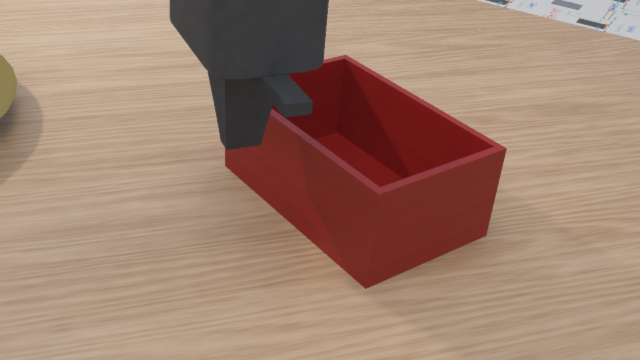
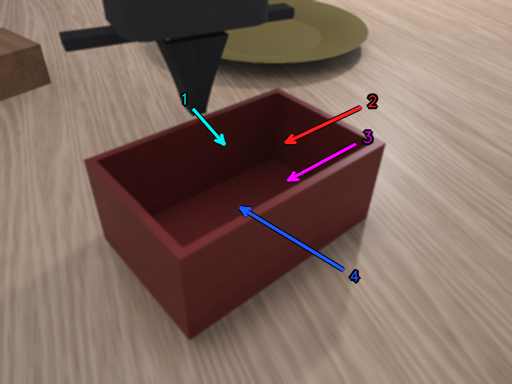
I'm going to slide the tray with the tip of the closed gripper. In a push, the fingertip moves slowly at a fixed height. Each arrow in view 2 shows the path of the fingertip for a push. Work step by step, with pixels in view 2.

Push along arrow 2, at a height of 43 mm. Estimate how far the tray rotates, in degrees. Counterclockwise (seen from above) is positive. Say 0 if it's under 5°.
Center of mass: (241, 200)
Path: (359, 107) to (286, 142)
The line of the push goes through the center of mass.
That leaves almost no lever to turn it.
Answer: 0
